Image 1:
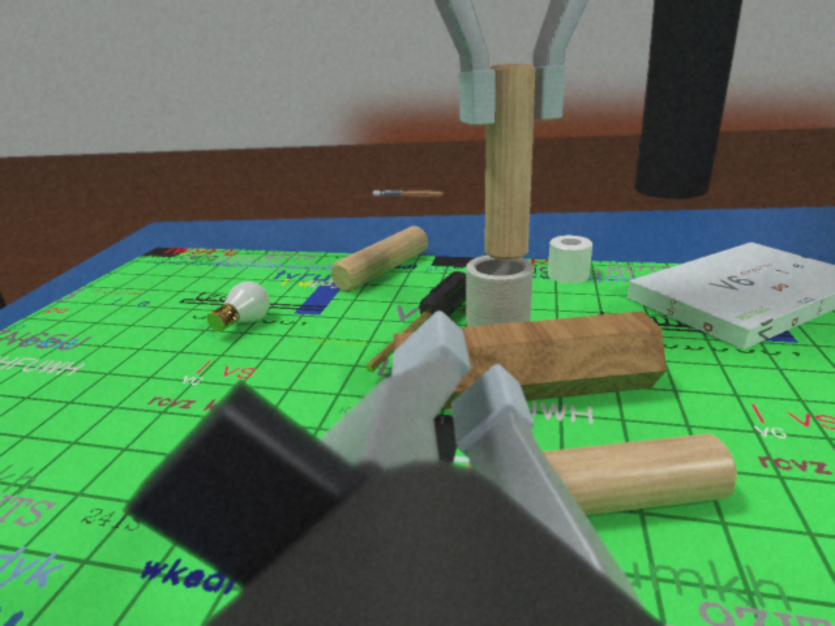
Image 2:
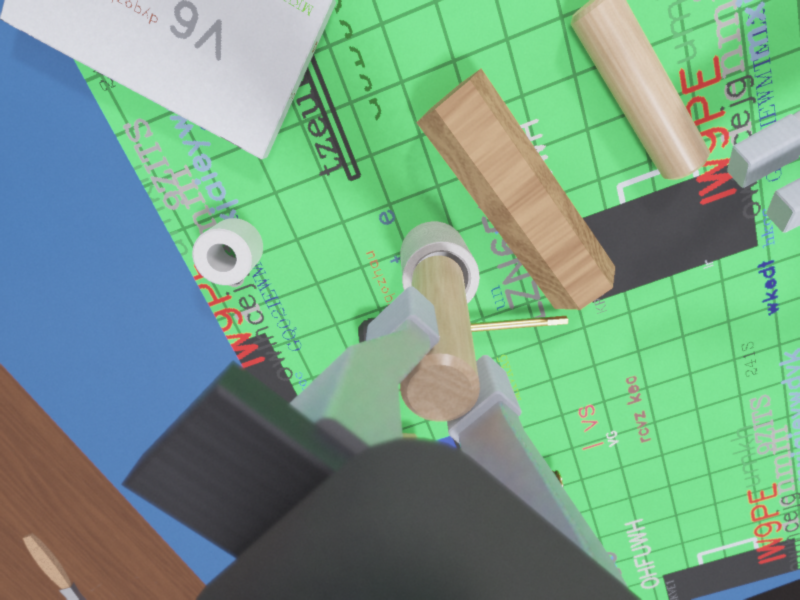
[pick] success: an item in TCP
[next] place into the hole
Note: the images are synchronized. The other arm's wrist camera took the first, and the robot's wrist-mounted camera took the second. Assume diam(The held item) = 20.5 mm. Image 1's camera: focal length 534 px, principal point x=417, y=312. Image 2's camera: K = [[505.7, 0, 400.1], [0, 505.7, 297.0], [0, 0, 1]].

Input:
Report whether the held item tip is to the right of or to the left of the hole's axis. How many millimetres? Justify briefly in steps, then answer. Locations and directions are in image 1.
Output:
Tip at x=506, y=255, hole at x=499, y=265
Gap along the axis ≈ 5.2 mm
Pushed straight in, it lands at x=505, y=265
Its miss has a component of 6.2 px right
Scale that way ≈ 2.09 px/mm
Offset = 6.2 / 2.09 = 3.0 mm
Answer: Right, 3.0 mm
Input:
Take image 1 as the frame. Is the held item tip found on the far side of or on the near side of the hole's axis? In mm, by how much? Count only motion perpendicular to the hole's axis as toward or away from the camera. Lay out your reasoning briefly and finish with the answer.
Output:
Image 1: tip at x=506, y=255, hole at x=499, y=265
Image 2: tip at x=437, y=278, hole at x=441, y=279
Let g be the gap along the axis, d the offset away from image 1's camera, and s the offset to the right in image 1
s ≈ 3.0 mm
In image 1 it looks 5.1 mm out along the axis: 0.93 g + 0.37 d = 5.1
In image 2 it looks -1.1 mm across the axis (right is positive): -0.99 d - 0.11 s = -1.1
Solving: g = 5.2 mm, d = 0.8 mm
Answer: Far side, 0.8 mm
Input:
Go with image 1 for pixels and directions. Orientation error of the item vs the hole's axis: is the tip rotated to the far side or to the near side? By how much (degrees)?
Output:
Near side, 5 degrees
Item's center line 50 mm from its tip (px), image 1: x=509, y=146
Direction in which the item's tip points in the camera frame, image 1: [0.03, 0.93, 0.36]
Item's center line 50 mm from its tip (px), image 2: x=438, y=334
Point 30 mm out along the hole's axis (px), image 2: x=449, y=305
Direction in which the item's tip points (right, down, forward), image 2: [0.06, -0.39, 0.92]
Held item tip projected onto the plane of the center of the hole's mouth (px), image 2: x=436, y=274
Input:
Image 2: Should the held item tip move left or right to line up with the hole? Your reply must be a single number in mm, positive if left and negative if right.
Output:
-1.1
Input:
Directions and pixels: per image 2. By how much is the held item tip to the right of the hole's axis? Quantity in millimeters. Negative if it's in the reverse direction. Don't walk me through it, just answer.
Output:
-1.1
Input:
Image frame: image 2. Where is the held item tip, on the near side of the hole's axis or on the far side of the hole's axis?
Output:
Near side
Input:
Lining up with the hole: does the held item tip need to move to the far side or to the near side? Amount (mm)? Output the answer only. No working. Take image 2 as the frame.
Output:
Far side, 2.9 mm
